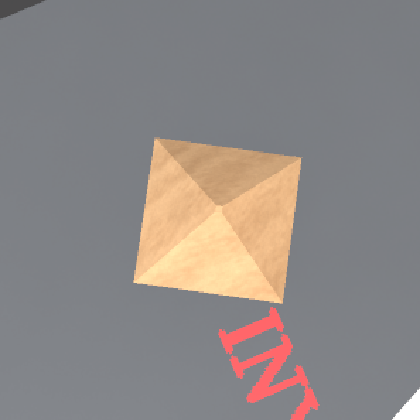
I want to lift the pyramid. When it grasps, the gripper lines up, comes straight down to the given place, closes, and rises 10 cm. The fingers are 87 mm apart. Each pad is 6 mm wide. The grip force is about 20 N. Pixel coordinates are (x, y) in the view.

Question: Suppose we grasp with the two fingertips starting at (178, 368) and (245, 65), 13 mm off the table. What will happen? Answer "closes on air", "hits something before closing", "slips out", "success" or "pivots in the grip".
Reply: slips out
